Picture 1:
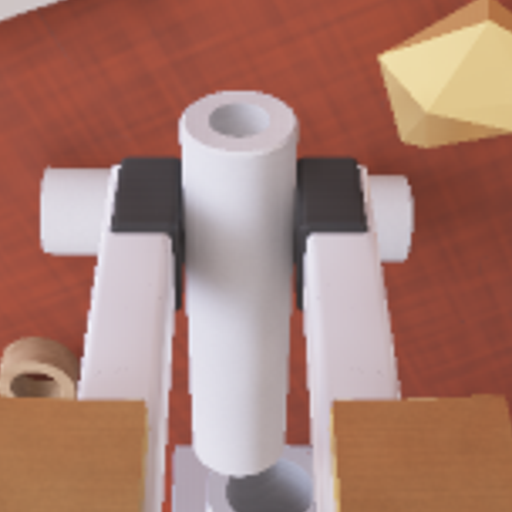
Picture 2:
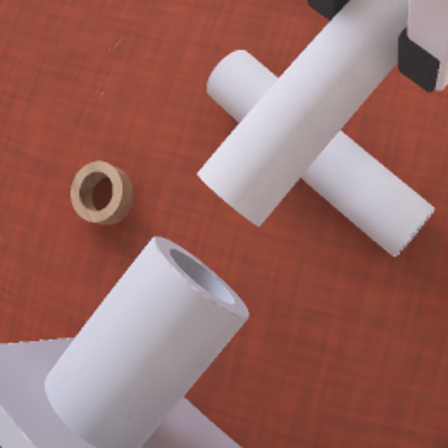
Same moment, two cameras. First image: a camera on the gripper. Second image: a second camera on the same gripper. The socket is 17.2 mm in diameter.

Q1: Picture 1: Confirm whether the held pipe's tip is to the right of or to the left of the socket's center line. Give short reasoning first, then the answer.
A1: Tip at (239, 440), socket at (269, 490)
Gap along the axis ≈ 15.7 mm
Pushed straight in, it lands at (239, 491)
Its miss has a component of 30.7 px left
Scale that way ≈ 5.14 px/mm
Offset = 30.7 / 5.14 = 6.0 mm
Answer: left
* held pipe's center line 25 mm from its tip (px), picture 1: (239, 345)
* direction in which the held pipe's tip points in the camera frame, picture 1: [0.00, 0.81, 0.58]
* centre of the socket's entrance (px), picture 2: (202, 276)
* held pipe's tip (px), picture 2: (228, 200)
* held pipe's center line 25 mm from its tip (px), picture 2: (305, 109)
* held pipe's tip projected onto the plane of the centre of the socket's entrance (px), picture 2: (181, 257)
